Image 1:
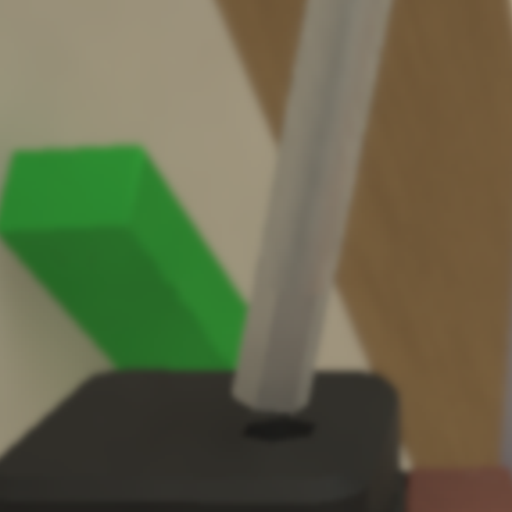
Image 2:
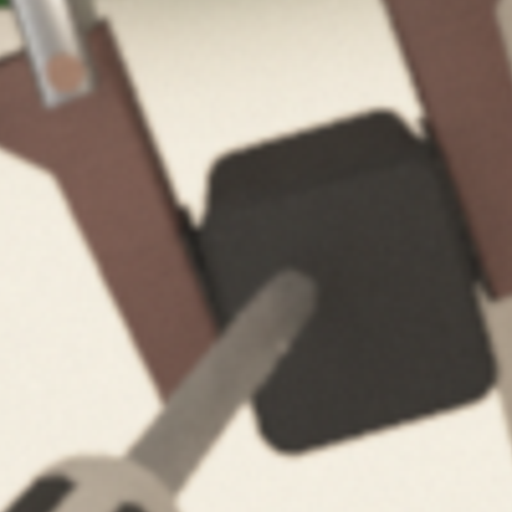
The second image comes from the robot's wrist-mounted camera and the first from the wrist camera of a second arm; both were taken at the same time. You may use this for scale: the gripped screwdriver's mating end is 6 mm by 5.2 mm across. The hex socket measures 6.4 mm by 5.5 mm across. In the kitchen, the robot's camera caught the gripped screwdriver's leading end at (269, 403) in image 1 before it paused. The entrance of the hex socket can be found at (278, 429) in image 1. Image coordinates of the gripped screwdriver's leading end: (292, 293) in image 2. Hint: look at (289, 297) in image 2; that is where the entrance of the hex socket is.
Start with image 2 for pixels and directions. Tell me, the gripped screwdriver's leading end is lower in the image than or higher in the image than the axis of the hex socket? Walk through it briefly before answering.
Leading end at (292, 293), hex socket at (289, 297)
Gap along the axis ≈ 2.4 mm
Pushed straight in, it lands at (292, 289)
Its miss has a component of 7.8 px up in the image
Scale that way ≈ 8.57 px/mm
Offset = 7.8 / 8.57 = 0.9 mm
Answer: higher

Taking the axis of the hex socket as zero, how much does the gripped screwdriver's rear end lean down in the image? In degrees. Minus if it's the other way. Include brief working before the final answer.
Leading end at (292, 293)
50 mm back along its center line: (186, 430)
If it were straight, that would be at (307, 402)
The difference has a component of 29.4 px down in the image
At about 10.83 px/mm, that's 29.4 / 10.83 = 2.7 mm
Its rear end leans asin(2.7 / 50) = 3° that way, so its leading end points up in the image
Answer: 3

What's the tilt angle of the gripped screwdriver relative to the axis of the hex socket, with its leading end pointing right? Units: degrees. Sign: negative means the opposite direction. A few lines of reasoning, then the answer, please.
Leading end at (292, 293)
50 mm back along its center line: (186, 430)
If it were straight, that would be at (307, 402)
The difference has a component of 121.3 px left
At about 11.2 px/mm, that's 121.3 / 11.2 = 10.8 mm
Its rear end leans asin(10.8 / 50) = 12° that way, so its leading end points right
Answer: 12

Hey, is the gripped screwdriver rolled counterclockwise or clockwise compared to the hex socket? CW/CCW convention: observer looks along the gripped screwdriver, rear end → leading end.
clockwise
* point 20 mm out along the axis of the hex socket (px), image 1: (269, 180)
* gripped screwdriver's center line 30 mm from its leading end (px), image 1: (344, 26)
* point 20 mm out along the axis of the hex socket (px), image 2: (294, 334)
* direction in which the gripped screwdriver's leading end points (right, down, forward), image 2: [0.16, -0.25, 0.95]
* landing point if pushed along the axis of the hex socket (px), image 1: (270, 432)

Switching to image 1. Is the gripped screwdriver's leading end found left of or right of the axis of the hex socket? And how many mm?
left, 0.7 mm

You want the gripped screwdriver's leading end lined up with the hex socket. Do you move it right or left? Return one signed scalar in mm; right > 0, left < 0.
0.7

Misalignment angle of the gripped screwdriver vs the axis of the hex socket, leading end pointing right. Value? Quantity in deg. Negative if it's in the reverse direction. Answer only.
-13
